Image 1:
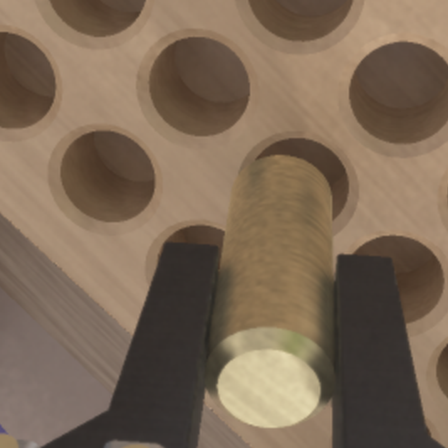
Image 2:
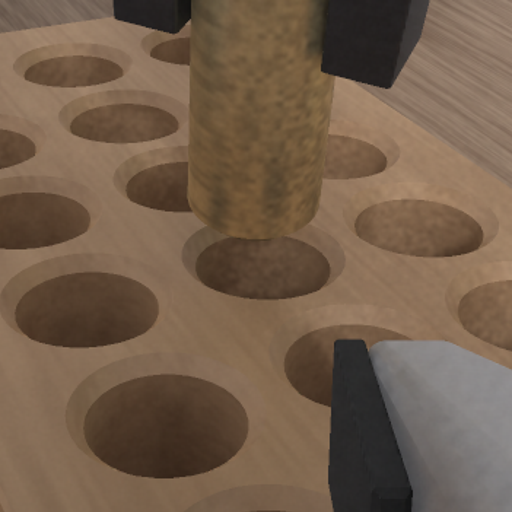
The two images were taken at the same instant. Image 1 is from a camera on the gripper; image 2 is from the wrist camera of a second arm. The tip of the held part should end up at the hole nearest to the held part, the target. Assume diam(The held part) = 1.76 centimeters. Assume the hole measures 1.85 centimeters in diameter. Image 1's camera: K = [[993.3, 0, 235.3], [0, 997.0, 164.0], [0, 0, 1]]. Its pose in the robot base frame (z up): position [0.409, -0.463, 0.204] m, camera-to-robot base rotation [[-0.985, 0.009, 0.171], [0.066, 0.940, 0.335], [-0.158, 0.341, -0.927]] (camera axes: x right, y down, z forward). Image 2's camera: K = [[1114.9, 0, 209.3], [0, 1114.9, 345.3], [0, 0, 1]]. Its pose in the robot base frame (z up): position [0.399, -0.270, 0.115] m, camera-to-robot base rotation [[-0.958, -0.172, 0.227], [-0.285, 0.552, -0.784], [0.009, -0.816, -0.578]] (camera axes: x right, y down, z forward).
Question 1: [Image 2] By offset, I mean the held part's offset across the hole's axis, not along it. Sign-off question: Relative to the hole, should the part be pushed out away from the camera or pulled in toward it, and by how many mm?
In toward the camera, 2.1 mm
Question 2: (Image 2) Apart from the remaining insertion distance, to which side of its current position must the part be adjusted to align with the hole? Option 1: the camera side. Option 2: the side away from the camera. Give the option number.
1
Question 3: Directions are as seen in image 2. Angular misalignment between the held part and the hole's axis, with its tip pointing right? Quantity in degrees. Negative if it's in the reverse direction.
-2
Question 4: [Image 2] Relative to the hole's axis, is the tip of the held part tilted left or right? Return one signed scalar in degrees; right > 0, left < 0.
-2
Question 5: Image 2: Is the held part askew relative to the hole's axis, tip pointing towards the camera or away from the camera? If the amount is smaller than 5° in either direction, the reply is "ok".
away
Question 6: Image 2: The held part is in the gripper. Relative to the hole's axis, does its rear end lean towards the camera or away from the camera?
towards
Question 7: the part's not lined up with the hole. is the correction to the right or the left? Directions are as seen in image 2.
to the right
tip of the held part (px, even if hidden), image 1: [281, 193]
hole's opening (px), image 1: [297, 189]
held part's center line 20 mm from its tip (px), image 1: [277, 260]
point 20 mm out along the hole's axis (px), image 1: [284, 234]
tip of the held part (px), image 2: [252, 208]
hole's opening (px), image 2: [263, 255]
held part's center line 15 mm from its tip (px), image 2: [259, 113]
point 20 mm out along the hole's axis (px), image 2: [269, 117]
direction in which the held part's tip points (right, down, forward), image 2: [-0.03, 0.69, 0.72]
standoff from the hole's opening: 6.0 mm
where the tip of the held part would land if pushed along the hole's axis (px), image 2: [251, 247]
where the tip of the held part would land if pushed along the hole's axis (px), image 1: [285, 181]
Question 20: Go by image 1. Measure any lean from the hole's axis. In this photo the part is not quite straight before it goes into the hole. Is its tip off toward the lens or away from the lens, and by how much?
Toward the lens, 8°
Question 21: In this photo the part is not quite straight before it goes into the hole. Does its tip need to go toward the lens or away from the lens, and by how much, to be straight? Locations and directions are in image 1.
Away from the lens, 8°
